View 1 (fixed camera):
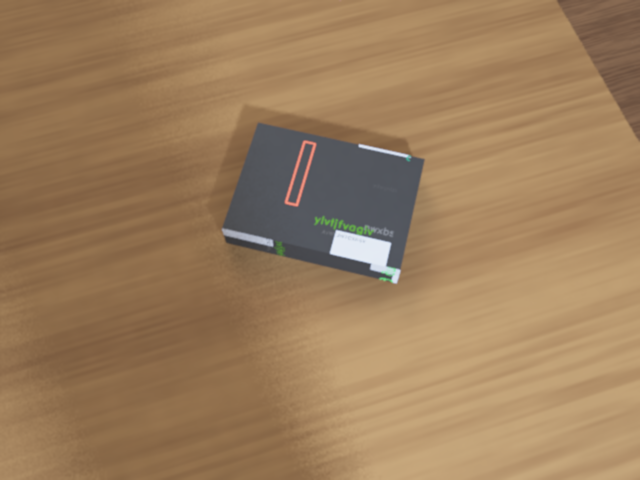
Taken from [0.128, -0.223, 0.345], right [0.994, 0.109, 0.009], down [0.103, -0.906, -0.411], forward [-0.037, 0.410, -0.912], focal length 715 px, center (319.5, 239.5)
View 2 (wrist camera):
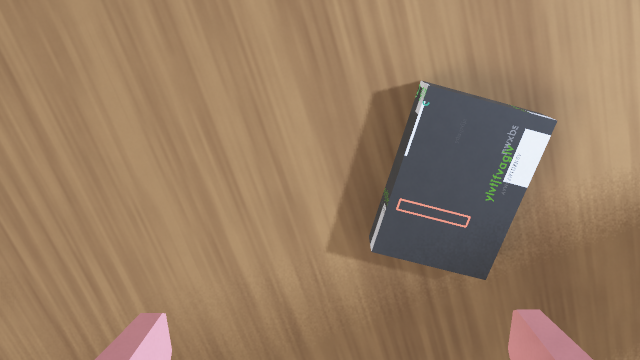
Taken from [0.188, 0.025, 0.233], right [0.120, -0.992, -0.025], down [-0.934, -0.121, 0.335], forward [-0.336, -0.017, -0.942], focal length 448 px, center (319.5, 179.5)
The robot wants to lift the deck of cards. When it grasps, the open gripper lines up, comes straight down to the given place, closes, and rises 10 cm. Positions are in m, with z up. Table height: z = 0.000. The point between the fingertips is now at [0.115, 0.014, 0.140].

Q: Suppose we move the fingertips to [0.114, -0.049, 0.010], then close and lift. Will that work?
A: Yes

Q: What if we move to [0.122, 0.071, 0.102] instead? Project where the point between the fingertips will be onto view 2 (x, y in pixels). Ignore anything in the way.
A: [163, 218]

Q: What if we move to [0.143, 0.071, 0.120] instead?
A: [141, 174]
